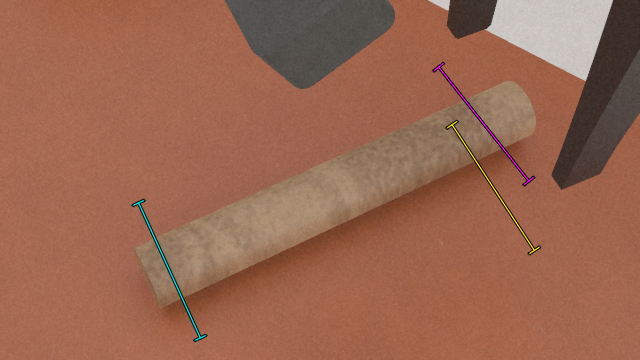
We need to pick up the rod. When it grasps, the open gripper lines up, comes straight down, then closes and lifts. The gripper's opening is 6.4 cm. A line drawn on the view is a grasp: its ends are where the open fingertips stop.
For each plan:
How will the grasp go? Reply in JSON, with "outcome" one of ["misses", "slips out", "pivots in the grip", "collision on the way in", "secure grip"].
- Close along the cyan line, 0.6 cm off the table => {"outcome": "secure grip"}
